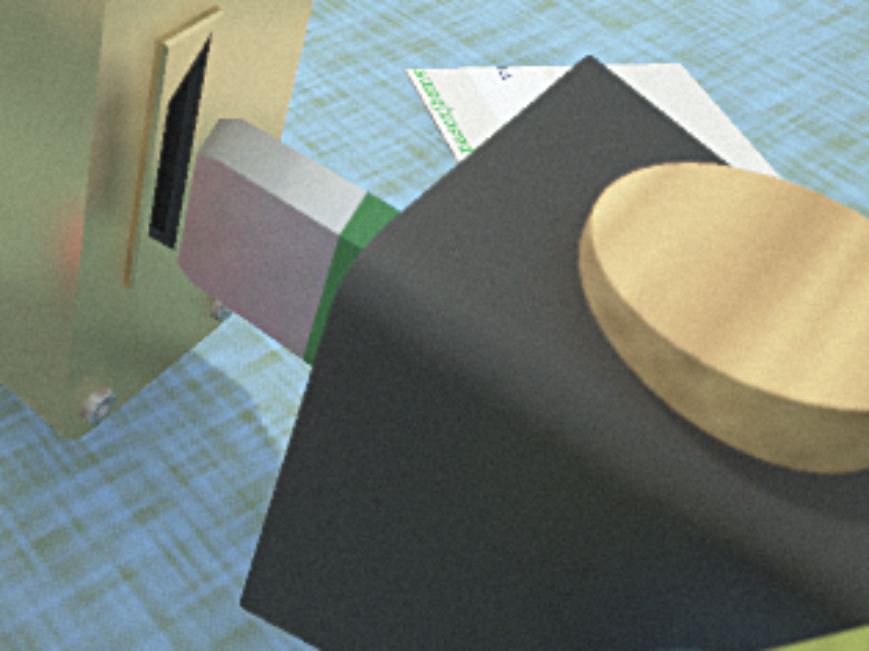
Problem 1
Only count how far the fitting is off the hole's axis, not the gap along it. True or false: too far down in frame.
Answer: True
